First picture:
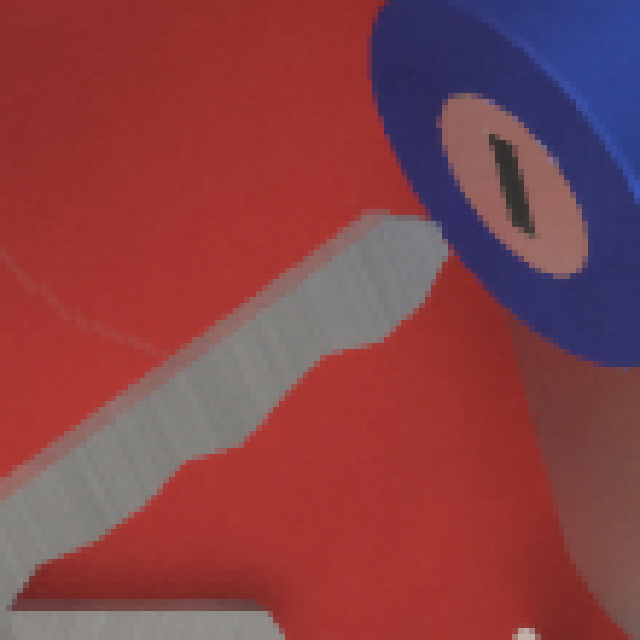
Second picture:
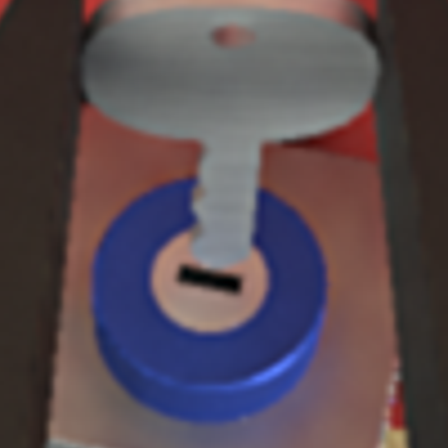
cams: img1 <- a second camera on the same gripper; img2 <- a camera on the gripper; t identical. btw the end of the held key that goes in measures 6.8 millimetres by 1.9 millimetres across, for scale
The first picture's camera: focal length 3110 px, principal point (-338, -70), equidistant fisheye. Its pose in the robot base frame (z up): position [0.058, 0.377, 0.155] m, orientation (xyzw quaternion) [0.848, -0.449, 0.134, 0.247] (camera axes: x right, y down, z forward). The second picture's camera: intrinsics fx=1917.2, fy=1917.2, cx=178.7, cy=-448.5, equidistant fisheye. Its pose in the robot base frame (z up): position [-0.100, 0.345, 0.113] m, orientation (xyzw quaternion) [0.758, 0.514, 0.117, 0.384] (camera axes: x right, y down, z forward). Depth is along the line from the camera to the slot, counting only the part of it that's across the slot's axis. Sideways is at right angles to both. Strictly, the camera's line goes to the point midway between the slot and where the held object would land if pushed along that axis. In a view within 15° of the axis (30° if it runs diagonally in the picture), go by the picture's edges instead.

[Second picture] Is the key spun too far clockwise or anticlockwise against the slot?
anticlockwise
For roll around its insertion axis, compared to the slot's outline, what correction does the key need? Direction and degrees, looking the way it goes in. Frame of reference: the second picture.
Clockwise 11°
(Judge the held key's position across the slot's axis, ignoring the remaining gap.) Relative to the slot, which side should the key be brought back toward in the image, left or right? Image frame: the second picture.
Left
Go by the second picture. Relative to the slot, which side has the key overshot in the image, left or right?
Right
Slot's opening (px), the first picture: (513, 185)
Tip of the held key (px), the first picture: (434, 234)
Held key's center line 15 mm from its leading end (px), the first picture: (241, 379)
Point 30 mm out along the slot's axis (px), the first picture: (121, 473)
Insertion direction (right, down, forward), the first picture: [0.82, -0.51, 0.26]
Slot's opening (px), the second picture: (209, 279)
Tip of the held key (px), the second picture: (217, 259)
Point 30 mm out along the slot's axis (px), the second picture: (217, 167)
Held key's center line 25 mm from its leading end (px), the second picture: (223, 166)
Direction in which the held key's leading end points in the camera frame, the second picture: [-0.01, 0.68, 0.73]
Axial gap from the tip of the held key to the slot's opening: 6.2 mm
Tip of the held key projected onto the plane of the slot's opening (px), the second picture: (215, 280)
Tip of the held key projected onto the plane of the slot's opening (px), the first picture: (510, 176)
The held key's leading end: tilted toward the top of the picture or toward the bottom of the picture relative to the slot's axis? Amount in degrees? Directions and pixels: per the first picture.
Up, 1 degree
